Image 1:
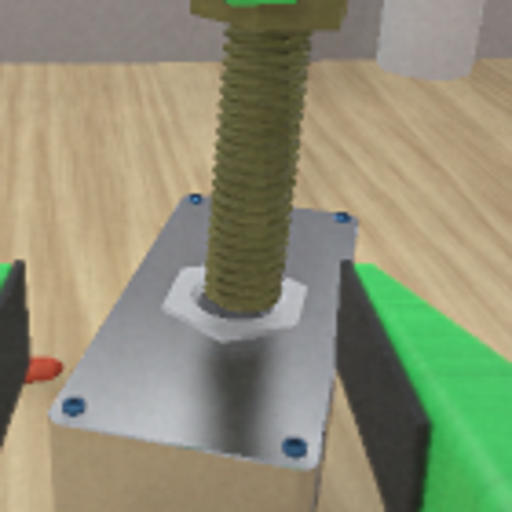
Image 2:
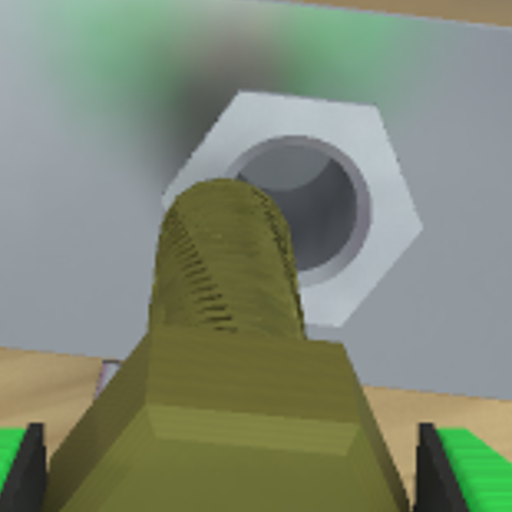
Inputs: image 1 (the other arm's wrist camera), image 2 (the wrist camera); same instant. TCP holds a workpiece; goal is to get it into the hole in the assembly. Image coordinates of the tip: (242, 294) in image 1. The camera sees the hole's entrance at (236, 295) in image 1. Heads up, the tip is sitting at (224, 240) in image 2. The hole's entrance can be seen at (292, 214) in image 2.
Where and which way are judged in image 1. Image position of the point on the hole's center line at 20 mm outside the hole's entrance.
(241, 228)
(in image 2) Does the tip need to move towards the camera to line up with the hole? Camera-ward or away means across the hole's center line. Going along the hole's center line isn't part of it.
Yes
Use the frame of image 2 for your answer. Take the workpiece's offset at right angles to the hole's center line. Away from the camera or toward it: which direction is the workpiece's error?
Away from the camera.
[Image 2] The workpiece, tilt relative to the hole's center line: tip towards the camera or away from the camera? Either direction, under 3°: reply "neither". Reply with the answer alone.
neither
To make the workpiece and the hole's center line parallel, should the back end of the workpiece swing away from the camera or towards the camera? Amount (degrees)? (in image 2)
Towards, 1°
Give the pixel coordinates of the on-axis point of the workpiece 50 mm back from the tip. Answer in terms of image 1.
(261, 101)
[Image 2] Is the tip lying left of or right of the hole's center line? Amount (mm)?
Left, 11 mm
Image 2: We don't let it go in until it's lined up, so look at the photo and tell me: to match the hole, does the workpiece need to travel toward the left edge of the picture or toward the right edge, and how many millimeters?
Toward the right edge, 11 mm
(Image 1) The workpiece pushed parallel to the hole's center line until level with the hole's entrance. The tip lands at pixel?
(240, 316)
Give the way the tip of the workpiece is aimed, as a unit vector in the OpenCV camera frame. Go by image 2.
[-0.01, -0.46, 0.89]
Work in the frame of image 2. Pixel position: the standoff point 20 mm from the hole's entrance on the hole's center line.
(298, 256)
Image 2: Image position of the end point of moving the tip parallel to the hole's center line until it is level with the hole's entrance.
(224, 226)
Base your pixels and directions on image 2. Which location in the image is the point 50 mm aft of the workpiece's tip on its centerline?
(227, 388)
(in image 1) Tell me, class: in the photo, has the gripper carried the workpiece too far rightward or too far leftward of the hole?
It has carried it too far rightward.
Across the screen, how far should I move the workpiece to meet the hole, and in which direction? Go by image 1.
1 mm to the left
